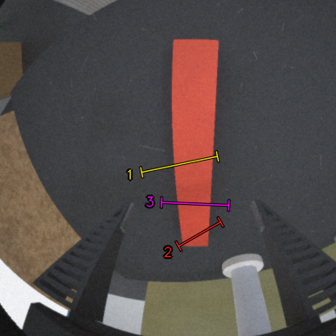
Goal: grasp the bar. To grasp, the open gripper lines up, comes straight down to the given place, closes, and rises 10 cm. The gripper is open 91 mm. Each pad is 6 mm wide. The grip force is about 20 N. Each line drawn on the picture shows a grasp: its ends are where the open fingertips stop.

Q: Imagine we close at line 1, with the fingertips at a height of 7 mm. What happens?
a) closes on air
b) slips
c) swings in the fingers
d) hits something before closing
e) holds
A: e
